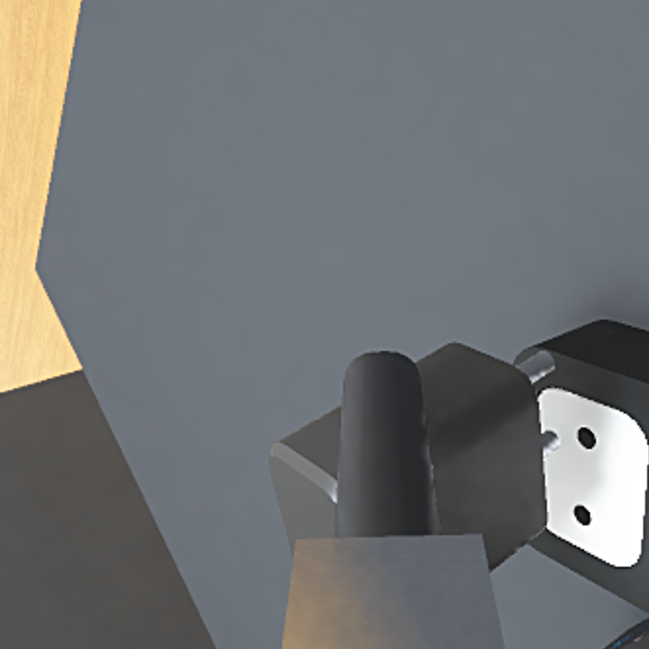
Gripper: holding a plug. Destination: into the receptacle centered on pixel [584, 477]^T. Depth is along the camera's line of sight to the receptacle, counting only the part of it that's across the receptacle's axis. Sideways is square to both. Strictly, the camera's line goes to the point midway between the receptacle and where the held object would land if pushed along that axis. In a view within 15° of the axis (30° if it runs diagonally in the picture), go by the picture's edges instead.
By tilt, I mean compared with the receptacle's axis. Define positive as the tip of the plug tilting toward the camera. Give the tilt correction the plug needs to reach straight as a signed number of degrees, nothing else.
-7
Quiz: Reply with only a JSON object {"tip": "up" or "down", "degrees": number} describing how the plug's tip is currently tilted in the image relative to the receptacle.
{"tip": "up", "degrees": 7}
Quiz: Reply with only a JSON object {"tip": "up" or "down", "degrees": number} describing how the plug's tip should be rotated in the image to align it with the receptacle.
{"tip": "down", "degrees": 7}
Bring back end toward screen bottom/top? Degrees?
Toward screen top, 7°
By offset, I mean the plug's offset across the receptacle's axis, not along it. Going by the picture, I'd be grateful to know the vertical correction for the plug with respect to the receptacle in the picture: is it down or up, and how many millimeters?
Down, 17.1 mm
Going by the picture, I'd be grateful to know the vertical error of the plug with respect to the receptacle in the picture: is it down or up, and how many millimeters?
Up, 17.1 mm
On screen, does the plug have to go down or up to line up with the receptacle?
Down
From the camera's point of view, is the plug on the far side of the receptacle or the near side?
The near side
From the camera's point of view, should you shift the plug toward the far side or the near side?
The far side
